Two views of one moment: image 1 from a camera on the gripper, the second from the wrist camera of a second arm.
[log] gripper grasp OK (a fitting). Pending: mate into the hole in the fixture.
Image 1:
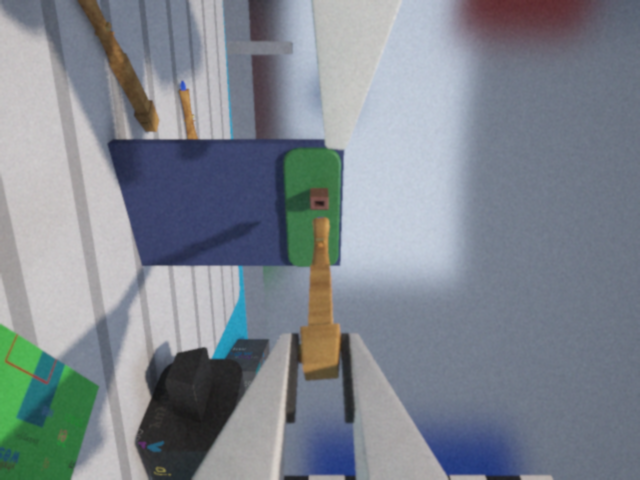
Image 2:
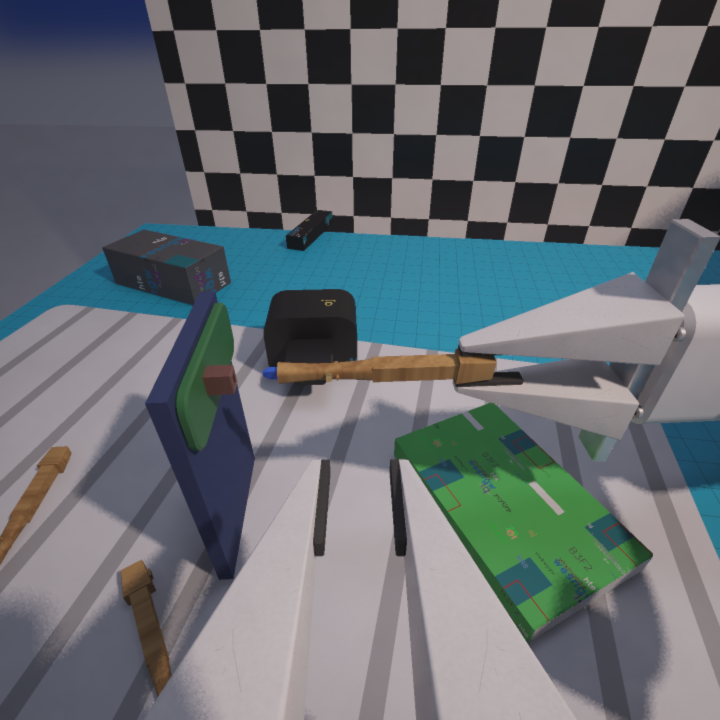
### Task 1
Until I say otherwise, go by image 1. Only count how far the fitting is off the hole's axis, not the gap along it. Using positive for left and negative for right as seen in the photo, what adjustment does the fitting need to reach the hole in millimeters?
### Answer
+0.7 mm
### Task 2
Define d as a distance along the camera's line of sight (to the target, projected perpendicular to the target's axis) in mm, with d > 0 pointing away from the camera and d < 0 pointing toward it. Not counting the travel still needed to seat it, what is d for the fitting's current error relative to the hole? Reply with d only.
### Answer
1.7
